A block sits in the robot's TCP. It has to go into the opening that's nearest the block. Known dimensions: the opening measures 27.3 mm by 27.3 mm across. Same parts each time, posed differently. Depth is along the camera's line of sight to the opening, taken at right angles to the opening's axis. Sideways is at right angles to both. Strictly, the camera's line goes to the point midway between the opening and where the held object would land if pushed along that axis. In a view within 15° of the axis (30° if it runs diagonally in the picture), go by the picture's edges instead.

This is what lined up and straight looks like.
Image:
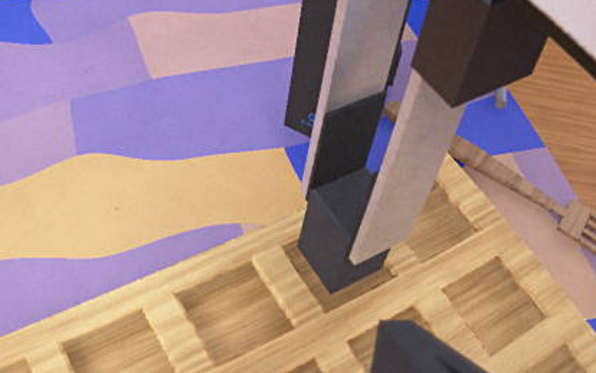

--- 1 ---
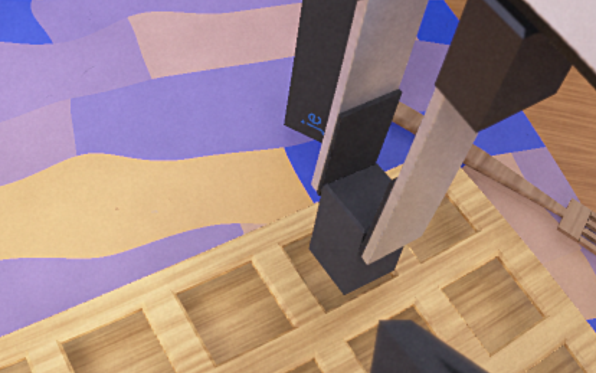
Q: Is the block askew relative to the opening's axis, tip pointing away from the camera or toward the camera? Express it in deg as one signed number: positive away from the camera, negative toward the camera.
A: -4.4

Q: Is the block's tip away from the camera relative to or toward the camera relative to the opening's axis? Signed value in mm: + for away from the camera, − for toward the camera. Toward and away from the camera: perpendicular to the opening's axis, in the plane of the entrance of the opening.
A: -0.9

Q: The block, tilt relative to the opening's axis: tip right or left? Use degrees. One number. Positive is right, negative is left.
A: 1.9

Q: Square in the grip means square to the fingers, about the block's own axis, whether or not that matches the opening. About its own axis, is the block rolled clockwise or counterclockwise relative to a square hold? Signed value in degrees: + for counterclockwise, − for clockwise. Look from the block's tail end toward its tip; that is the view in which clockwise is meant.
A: -0.3

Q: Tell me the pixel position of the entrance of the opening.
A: (338, 259)

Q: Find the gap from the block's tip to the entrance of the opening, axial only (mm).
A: 2.7

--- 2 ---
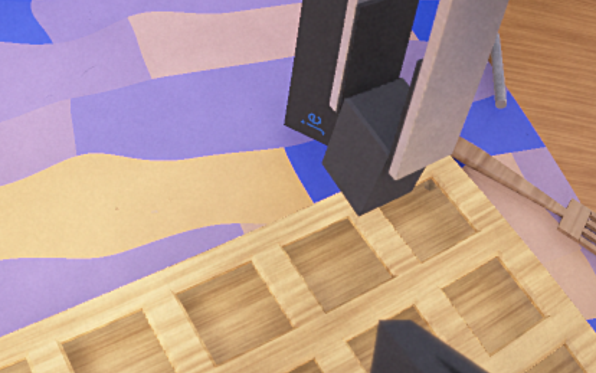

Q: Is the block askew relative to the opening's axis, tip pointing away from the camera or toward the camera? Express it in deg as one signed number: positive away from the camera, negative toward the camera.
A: 3.9

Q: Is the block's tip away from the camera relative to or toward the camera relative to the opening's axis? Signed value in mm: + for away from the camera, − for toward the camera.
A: 9.9

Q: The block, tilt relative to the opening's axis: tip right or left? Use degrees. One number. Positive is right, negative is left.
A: -4.5

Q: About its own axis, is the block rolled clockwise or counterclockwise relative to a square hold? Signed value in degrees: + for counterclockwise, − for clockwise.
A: 0.0

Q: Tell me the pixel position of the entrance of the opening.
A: (338, 259)

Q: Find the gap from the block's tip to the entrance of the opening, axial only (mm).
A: 30.7

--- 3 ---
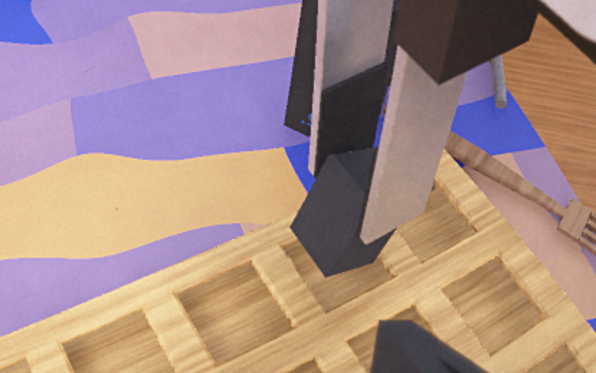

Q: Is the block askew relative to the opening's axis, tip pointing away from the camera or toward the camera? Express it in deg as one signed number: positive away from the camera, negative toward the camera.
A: -14.3

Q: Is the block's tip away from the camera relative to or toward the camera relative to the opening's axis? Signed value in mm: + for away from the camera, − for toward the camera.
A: -4.8

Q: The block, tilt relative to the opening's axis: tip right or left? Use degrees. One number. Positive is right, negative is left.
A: -10.8

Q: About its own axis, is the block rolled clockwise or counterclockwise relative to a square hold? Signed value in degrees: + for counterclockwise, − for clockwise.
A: -0.2

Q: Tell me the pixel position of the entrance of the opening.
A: (338, 259)

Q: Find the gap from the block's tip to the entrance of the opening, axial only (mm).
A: 12.0
